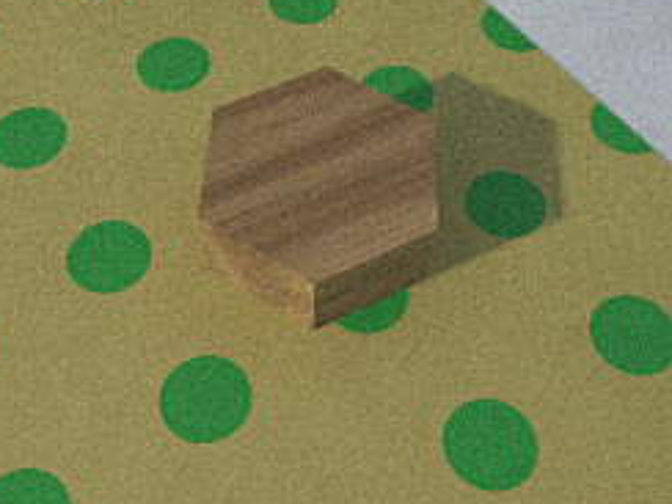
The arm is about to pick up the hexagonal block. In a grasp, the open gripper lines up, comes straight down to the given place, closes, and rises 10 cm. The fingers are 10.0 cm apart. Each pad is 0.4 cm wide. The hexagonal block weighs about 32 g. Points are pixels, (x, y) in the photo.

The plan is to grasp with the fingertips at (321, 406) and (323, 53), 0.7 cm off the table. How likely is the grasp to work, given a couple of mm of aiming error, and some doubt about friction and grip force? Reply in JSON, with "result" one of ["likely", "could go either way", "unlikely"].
{"result": "likely"}
